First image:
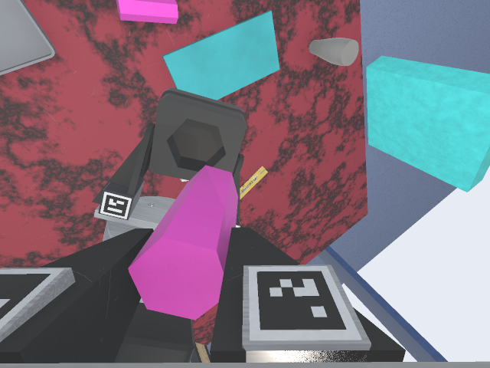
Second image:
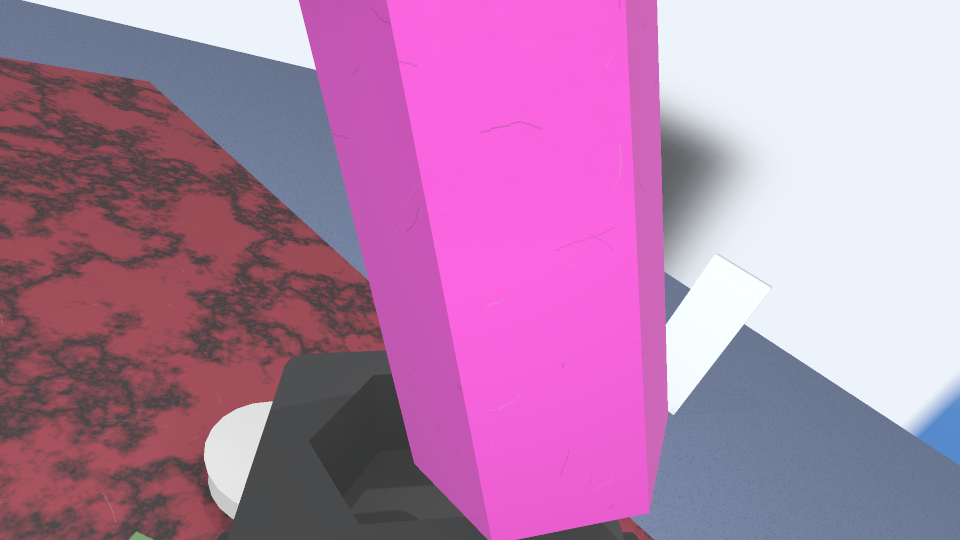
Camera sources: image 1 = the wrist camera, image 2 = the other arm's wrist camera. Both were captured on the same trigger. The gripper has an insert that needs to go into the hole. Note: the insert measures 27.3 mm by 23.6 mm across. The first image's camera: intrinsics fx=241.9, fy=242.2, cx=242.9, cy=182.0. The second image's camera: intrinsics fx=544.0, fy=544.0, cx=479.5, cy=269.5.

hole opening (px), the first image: x=197, y=147
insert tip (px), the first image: x=212, y=189
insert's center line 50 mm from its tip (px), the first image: x=193, y=244
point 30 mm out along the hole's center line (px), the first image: x=193, y=171
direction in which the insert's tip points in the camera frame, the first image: [0.01, -0.33, 0.94]
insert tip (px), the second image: x=542, y=438
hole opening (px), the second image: x=425, y=434
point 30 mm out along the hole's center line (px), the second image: x=420, y=237
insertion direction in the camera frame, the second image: [-0.03, 0.89, 0.46]
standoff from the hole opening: 13.6 mm
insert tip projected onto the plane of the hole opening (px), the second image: x=532, y=525
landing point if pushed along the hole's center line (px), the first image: x=212, y=177
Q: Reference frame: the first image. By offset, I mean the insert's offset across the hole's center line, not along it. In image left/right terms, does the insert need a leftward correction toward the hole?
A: Yes
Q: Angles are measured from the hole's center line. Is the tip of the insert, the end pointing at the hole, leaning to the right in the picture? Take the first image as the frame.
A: Yes
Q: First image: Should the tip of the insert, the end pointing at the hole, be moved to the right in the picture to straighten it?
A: No
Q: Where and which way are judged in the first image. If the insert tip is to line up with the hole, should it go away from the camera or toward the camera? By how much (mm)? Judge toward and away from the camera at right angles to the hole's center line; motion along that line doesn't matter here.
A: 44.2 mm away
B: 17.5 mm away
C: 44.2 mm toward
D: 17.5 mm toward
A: D
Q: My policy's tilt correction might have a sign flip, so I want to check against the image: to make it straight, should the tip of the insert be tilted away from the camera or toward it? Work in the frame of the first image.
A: The tip should be tilted toward the camera.
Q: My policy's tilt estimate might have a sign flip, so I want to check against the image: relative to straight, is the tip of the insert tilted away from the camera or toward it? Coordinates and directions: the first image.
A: The tip is tilted away from the camera.
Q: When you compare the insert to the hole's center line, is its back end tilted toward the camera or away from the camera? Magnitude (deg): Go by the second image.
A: away, 5°
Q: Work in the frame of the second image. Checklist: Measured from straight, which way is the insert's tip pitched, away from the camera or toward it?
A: The tip is pitched 5° toward the camera.
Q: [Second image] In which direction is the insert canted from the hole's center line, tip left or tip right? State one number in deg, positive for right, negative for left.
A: 10
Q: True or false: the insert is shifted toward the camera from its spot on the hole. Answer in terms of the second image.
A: True
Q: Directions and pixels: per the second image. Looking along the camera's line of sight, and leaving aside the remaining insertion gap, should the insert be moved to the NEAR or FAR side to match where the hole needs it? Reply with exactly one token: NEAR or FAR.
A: FAR
